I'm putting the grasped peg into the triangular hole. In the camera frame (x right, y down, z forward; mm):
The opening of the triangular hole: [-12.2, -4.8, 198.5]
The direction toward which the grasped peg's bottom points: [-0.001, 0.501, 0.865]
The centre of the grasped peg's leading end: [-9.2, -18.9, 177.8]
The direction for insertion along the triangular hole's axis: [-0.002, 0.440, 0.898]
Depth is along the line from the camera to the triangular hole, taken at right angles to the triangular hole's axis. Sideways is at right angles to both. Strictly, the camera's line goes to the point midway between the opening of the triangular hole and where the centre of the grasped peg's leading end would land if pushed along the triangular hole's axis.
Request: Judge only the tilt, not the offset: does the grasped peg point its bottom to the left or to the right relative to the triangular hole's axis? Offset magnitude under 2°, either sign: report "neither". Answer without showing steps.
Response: neither

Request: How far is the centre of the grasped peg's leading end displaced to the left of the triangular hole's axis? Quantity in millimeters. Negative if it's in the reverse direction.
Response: -3.3

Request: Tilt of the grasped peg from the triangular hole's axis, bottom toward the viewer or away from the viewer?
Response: toward

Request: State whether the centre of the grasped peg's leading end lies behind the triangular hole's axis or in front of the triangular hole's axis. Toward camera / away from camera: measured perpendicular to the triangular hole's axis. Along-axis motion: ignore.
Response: behind
